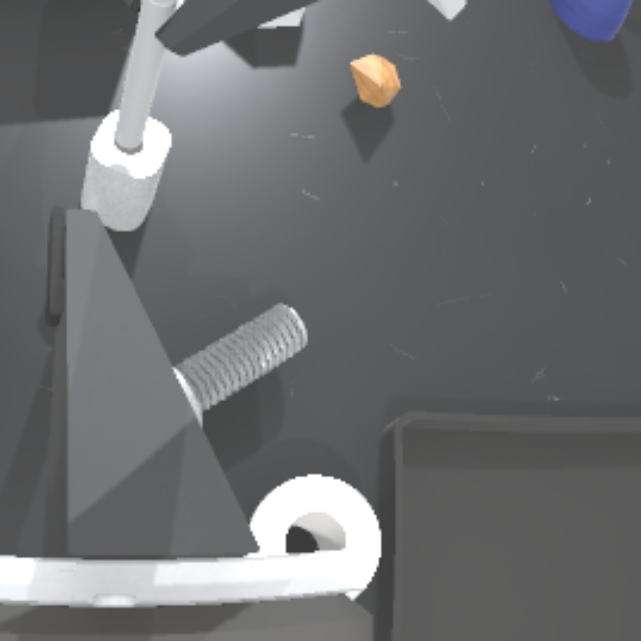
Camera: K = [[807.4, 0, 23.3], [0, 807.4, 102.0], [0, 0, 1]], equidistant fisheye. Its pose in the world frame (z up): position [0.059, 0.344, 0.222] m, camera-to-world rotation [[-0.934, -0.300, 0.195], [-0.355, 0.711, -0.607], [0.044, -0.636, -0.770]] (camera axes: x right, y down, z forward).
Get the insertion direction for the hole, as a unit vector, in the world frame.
[0.00, 0.00, -1.00]
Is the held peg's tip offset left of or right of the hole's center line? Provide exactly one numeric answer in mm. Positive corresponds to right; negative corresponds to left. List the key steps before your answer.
Leading end at (128, 138), hole at (129, 142)
Gap along the axis ≈ 5.9 mm
Pushed straight in, it lands at (125, 149)
Its miss has a component of 2.0 px left
Scale that way ≈ 3.34 px/mm
Offset = 2.0 / 3.34 = 0.6 mm
Answer: -0.6
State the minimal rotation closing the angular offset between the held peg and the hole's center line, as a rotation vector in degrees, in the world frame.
[0, 0, 0]
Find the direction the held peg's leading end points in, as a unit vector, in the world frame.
[0.00, 0.00, -1.00]
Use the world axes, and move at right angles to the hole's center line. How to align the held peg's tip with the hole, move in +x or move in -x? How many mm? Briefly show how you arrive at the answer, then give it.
Move right ≈ 0.6 mm, along [-1.00, -0.09, 0.00]
Move away from the camera ≈ 3.1 mm, along [0.09, -1.00, 0.00]
x: 0.6 × -1.0 + 3.1 × 0.09 = -0.3 mm
Answer: 0.3 mm -x
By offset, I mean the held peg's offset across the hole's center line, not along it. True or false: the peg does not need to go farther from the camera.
False
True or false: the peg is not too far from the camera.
True
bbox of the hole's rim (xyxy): [114, 131, 143, 153]
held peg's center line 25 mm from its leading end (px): (141, 81)
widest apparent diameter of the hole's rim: 29 px
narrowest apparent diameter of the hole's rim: 22 px
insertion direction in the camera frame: [-0.04, 0.64, 0.77]
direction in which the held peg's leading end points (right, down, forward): [-0.04, 0.64, 0.77]
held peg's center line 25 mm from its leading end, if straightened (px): (141, 81)
